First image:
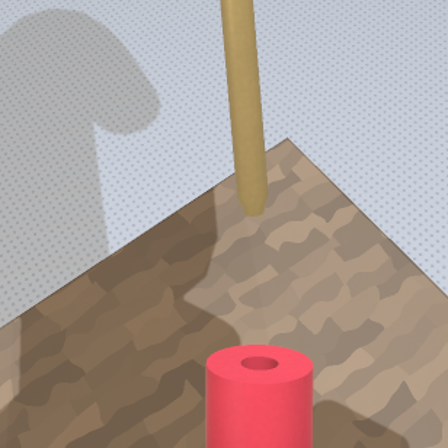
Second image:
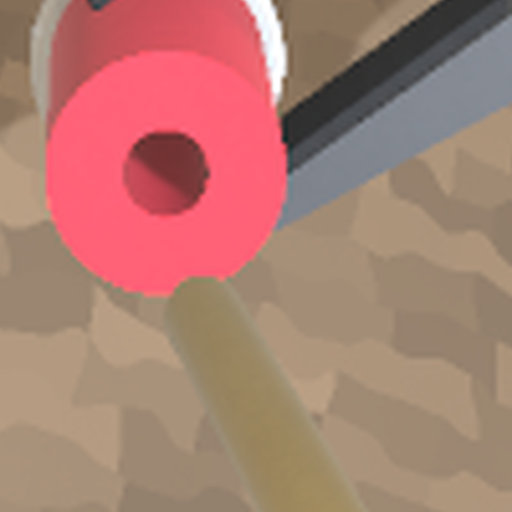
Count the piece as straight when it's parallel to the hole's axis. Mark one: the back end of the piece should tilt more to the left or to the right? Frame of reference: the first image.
right
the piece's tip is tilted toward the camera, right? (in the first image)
no
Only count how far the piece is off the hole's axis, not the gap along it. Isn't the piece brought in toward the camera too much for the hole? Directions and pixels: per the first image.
Yes
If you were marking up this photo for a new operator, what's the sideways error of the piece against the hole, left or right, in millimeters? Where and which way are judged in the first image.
Left, 0.8 mm
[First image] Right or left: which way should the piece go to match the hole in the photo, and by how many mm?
Right, 0.8 mm
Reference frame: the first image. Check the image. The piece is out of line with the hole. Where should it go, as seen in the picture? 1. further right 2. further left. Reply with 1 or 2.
1
